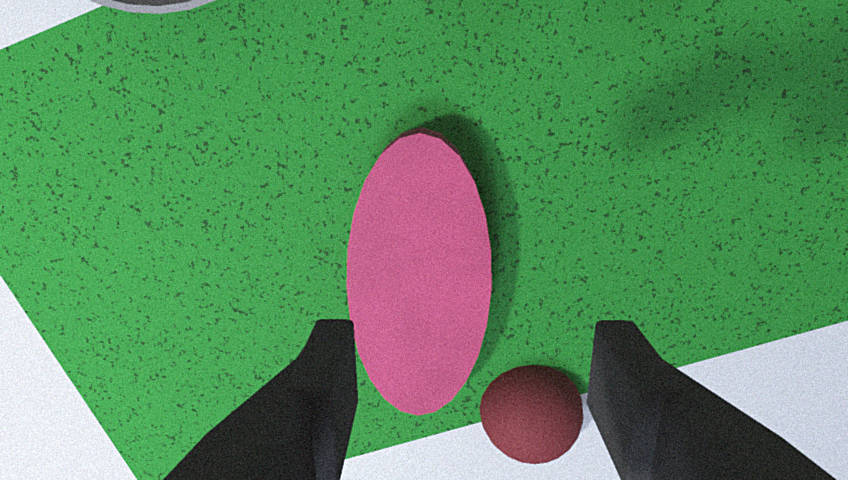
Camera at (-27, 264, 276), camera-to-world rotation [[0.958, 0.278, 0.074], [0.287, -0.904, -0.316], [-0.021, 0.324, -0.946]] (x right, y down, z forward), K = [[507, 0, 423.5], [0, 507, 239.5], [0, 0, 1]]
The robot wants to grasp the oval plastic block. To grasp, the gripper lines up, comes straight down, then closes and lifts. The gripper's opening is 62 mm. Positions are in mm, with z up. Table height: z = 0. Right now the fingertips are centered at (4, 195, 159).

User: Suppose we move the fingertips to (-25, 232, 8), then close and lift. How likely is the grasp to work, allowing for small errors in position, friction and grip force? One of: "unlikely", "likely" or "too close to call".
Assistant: unlikely

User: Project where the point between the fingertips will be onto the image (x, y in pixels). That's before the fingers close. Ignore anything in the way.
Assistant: (420, 129)
